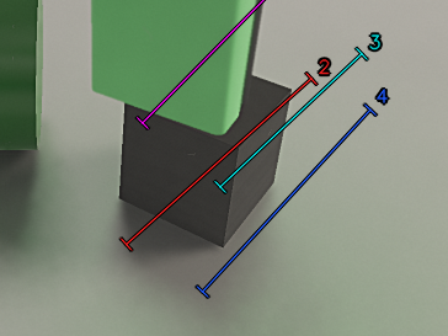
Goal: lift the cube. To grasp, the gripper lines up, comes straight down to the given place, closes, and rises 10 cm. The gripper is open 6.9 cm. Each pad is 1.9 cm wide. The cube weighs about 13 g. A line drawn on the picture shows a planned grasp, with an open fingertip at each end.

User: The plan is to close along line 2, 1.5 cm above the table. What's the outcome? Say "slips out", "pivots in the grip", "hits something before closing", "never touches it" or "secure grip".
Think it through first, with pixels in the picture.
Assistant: Open fingertips: (126, 244) and (311, 78)
Way in: clear.
The fingers overlap it by 0.9 cm from their tips.
Width at the pads: 2.4 cm
Once gripped, the pads press on it head-on.
Weight: about 13 g
Center of mass: (203, 144), 0.7 cm horizontally from the middle of where it's gripped
The pads can hold that.
Answer: secure grip
